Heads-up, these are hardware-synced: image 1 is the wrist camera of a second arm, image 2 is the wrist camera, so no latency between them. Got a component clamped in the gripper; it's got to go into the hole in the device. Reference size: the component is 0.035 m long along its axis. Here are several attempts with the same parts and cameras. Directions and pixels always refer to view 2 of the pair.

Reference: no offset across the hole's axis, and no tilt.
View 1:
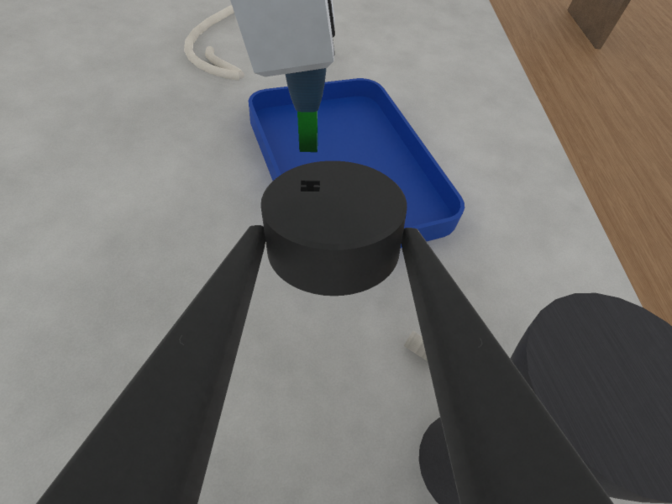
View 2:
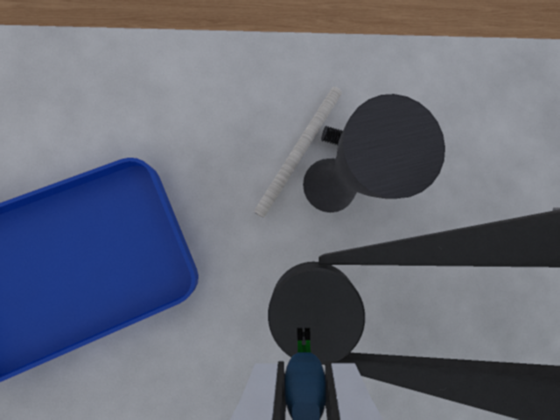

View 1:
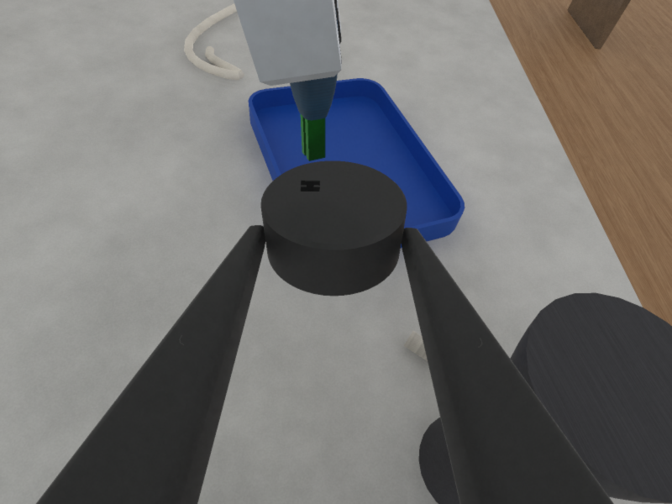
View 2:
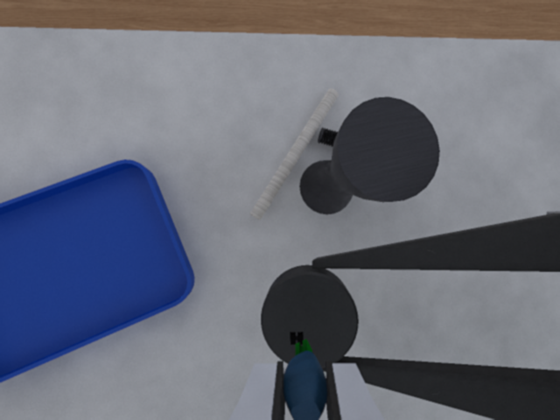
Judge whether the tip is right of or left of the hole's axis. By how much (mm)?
2.5 mm right

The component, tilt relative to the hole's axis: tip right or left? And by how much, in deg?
0°

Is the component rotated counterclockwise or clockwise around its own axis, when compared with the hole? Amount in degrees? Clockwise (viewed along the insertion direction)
25° counterclockwise

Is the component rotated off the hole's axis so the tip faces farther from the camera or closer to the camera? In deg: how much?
0°

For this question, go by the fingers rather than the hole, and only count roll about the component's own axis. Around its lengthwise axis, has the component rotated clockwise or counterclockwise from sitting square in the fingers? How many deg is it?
25° counterclockwise

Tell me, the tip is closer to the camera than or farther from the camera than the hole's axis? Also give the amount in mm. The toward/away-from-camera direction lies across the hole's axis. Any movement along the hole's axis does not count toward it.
1.3 mm closer

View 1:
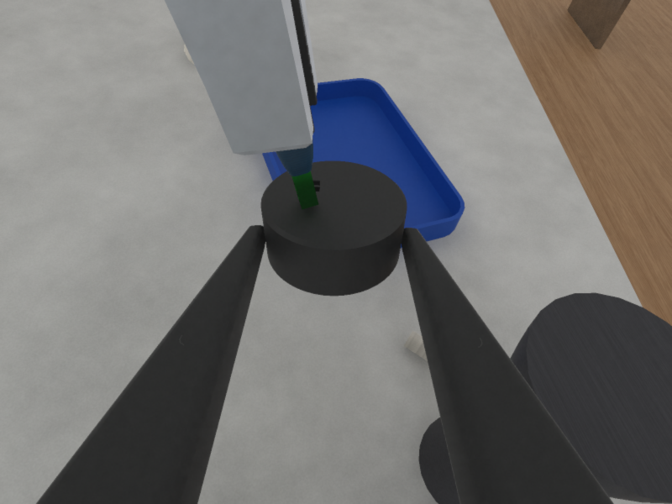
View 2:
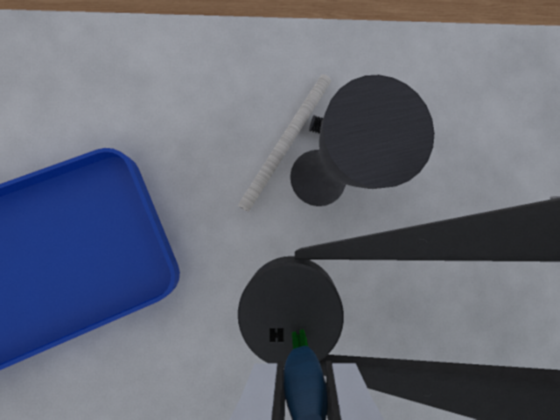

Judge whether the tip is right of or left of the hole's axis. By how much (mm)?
7.5 mm right

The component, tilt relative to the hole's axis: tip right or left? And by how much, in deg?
5° left

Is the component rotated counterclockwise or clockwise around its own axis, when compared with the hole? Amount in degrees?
15° counterclockwise

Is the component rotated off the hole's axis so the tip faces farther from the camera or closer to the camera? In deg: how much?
9° closer

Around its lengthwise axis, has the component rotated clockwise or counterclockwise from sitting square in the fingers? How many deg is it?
15° counterclockwise

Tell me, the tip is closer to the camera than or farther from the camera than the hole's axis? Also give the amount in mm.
1.0 mm closer
